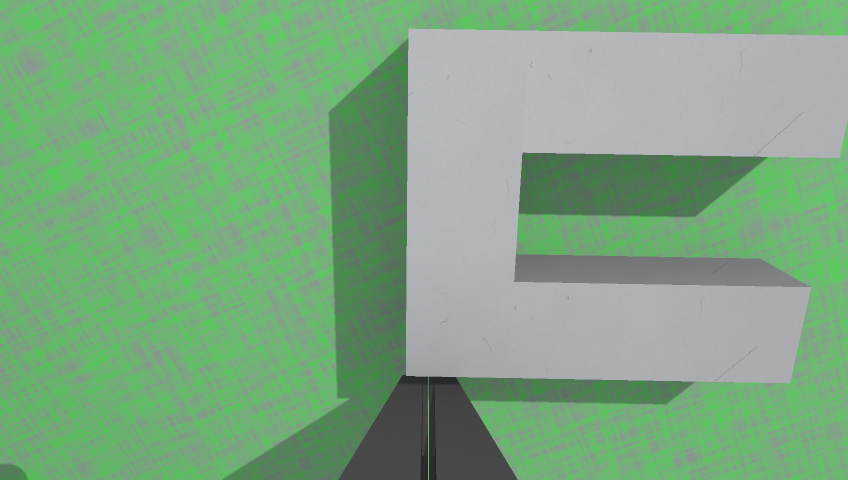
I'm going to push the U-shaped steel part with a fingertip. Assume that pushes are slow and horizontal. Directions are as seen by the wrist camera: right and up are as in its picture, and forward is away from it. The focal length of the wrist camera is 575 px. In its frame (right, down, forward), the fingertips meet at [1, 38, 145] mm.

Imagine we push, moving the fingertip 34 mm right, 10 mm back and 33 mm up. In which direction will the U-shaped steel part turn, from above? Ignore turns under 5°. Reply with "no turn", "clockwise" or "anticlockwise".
no turn

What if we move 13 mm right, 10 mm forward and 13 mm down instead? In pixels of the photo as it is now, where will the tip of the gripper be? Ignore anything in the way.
[475, 431]
